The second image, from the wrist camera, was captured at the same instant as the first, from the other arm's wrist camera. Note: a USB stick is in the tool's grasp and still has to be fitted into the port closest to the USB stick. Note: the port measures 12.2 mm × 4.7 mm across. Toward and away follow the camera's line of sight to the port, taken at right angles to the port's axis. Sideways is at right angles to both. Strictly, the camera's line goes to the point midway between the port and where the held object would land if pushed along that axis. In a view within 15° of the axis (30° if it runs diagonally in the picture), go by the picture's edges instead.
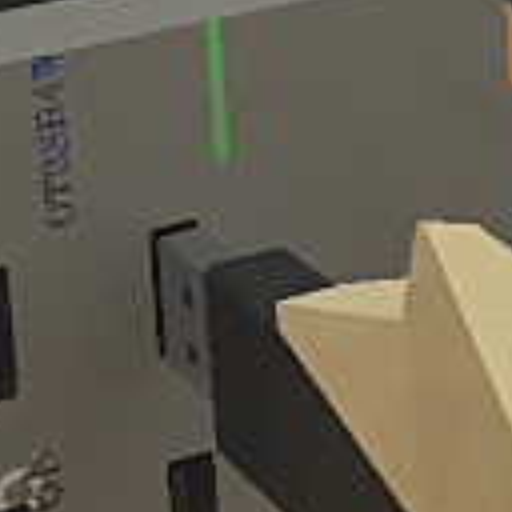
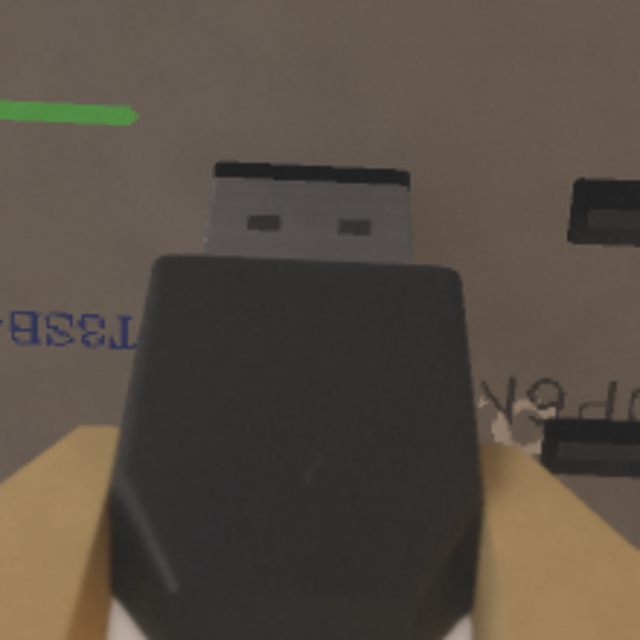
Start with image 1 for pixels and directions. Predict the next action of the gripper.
It's lined up and straight, so guide it straight in.
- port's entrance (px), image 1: (177, 288)
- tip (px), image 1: (184, 294)
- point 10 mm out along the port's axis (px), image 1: (230, 332)
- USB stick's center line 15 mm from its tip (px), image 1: (266, 362)
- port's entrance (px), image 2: (311, 198)
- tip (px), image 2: (310, 211)
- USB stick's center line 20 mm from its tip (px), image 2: (301, 399)
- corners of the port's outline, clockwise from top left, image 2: (214, 161), (411, 170), (406, 236), (212, 227)
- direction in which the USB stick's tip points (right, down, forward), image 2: [0.01, -0.45, 0.89]
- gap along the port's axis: 1.5 mm
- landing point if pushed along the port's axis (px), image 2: (310, 200)
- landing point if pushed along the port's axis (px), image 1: (177, 288)
